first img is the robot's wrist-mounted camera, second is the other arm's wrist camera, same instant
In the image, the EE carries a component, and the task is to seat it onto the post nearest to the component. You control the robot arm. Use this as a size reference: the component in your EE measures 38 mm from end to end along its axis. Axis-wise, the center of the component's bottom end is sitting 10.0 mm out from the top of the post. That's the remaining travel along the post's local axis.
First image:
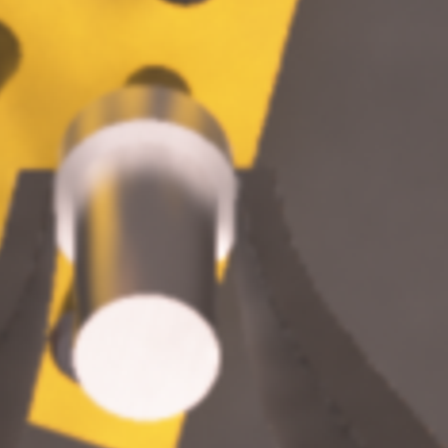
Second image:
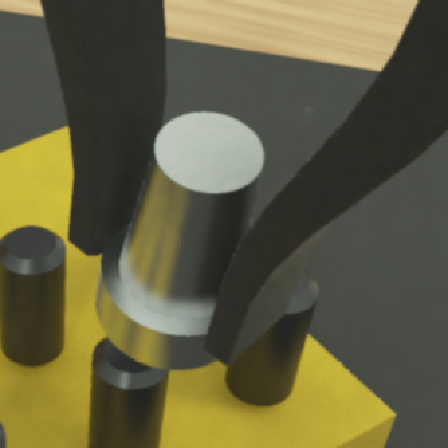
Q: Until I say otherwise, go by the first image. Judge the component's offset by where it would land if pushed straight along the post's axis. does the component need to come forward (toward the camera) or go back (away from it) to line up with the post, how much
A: back, 6 mm
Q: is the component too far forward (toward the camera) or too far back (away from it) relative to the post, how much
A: too far forward, 6 mm
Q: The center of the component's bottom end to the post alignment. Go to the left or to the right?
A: left
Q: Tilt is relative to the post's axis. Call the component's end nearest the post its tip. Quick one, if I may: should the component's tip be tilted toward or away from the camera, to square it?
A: Away
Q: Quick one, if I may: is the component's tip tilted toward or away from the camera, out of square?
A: Toward
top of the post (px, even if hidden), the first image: (132, 168)
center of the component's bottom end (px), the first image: (145, 166)
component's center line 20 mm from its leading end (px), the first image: (145, 251)
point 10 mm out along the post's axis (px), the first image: (121, 198)
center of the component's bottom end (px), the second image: (171, 306)
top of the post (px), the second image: (131, 351)
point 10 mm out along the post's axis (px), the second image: (135, 312)
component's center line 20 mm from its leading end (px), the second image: (189, 232)
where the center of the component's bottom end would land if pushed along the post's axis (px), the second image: (166, 346)
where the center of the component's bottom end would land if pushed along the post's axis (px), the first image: (154, 137)
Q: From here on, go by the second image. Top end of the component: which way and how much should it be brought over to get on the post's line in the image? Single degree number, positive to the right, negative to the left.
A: -4°
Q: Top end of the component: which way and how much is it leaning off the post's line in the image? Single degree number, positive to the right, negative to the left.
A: 4°
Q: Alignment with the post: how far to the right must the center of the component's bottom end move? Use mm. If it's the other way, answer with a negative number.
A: -6
